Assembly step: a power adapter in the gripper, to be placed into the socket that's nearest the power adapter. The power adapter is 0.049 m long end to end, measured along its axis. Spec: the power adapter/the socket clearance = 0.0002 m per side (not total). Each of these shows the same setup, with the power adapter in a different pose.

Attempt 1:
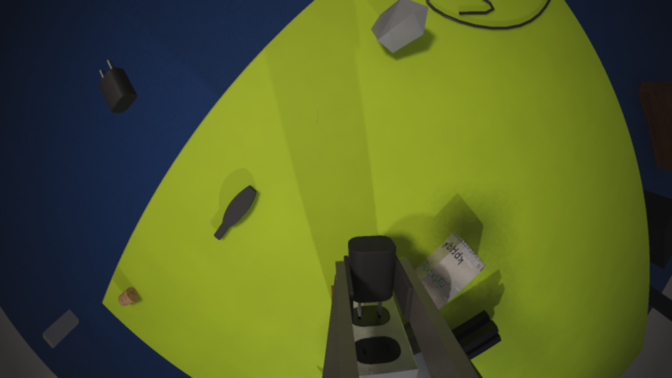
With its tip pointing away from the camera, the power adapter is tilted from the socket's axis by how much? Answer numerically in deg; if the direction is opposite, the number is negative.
0
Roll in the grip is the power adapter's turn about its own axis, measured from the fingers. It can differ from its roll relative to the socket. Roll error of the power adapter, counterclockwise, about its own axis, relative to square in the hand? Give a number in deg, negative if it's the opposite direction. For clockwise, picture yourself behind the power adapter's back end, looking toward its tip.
0
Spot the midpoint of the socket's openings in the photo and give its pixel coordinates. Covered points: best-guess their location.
[369, 315]
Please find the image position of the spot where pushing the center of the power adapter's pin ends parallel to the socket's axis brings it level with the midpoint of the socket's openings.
[369, 315]
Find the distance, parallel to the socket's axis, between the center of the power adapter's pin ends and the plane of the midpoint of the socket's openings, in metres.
0.002 m

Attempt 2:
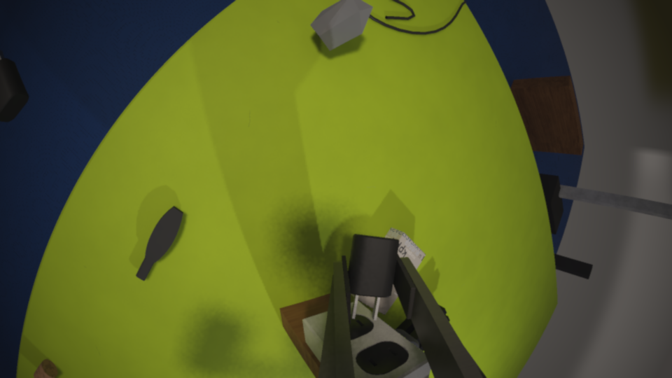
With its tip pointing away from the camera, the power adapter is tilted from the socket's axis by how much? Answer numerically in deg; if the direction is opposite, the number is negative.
-19
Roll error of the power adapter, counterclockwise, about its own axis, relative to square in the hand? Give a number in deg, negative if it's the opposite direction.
+1
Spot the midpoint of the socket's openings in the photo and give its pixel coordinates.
[350, 326]
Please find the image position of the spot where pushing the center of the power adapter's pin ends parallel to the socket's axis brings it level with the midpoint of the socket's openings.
[363, 322]
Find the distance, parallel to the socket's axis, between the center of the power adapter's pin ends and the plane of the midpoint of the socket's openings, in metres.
0.003 m

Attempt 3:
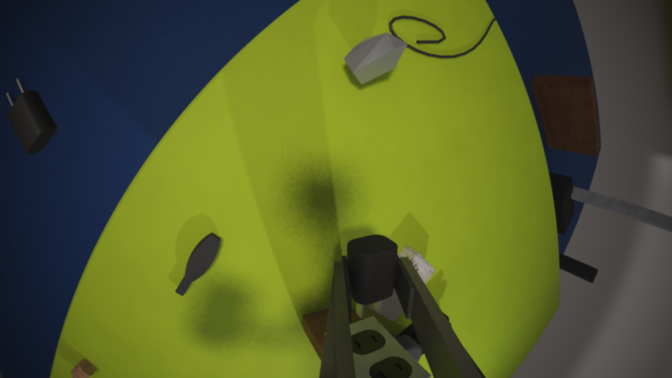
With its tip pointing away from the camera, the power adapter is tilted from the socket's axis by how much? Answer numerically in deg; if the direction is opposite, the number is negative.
0
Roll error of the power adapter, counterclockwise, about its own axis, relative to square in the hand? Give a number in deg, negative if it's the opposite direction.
+24
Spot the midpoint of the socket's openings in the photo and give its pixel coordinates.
[366, 341]
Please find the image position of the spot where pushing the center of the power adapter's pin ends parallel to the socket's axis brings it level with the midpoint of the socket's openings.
[366, 341]
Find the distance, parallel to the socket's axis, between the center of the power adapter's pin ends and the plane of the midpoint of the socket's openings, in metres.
0.028 m

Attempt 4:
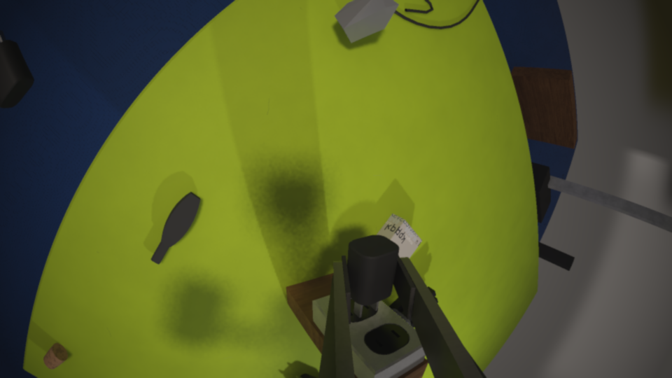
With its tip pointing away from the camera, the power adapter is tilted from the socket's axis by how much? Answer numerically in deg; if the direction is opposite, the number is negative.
0
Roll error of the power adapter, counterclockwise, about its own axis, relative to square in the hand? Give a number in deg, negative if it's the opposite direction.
+29
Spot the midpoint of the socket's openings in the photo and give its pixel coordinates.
[357, 309]
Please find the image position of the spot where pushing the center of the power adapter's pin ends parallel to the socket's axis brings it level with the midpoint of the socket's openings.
[365, 311]
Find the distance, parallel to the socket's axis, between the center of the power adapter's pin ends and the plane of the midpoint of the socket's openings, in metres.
0.000 m

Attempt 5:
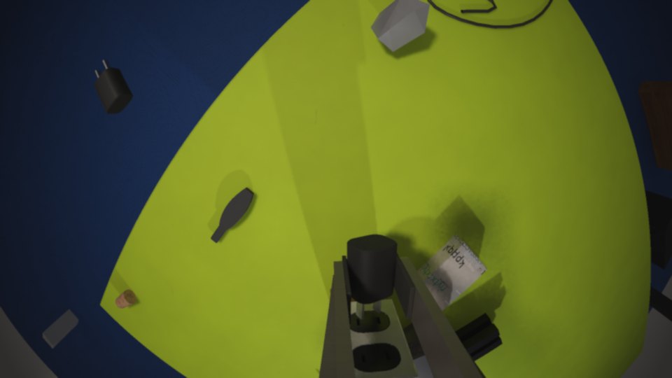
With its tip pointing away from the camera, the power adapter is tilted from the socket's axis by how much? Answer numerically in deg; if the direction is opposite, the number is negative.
-3
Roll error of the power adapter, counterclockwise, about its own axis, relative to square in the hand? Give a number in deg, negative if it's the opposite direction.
+27
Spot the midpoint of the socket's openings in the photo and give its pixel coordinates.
[368, 321]
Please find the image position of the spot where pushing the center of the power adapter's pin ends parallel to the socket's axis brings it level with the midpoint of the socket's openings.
[368, 317]
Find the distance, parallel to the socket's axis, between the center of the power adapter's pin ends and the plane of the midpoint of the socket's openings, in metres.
0.003 m

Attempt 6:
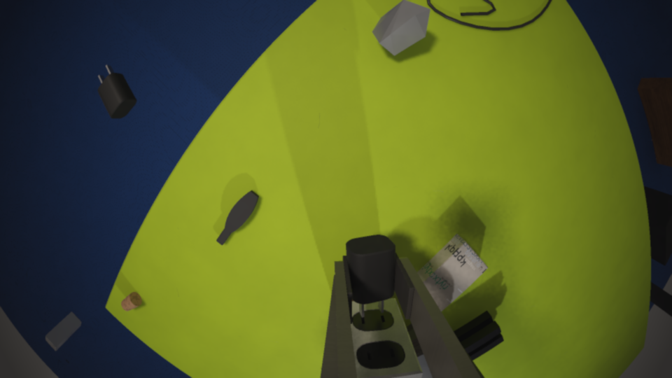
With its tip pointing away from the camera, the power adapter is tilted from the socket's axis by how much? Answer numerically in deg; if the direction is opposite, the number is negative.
+1
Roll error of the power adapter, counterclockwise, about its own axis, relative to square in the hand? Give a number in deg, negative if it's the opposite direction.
+10
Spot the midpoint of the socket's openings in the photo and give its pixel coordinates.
[373, 319]
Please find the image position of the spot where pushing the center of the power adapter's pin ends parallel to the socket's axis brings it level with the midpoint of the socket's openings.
[371, 318]
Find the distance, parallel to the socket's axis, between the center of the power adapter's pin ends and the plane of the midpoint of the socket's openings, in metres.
0.005 m

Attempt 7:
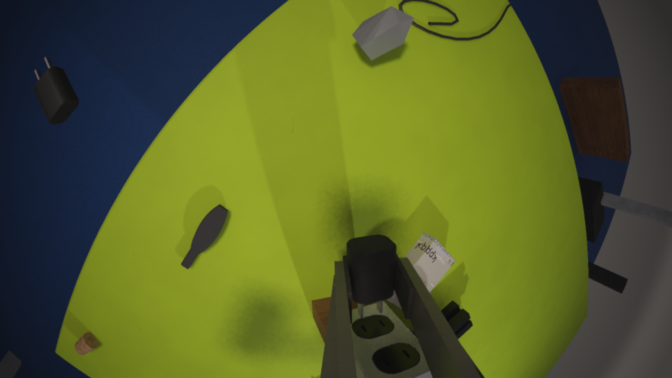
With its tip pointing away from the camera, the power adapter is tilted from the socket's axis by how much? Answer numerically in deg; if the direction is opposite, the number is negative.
0
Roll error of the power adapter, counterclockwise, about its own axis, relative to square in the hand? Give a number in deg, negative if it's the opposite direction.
+13
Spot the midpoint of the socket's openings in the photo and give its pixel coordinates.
[373, 325]
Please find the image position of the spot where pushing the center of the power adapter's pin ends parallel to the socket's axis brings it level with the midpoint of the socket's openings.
[369, 322]
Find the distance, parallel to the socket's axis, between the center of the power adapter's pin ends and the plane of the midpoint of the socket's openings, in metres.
0.008 m

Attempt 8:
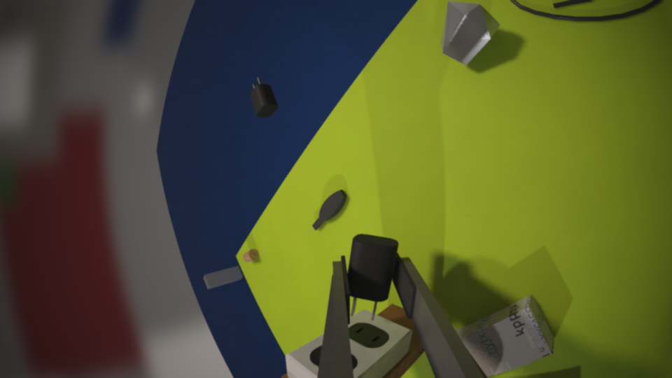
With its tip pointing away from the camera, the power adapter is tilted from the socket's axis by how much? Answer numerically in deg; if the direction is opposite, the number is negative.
-7
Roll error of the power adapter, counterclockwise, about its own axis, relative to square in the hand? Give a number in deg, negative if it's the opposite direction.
-16
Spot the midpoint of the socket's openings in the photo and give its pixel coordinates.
[367, 334]
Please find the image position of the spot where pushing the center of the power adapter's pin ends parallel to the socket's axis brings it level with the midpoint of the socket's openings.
[361, 330]
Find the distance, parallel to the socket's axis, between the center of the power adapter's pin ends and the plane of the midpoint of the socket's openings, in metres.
0.012 m
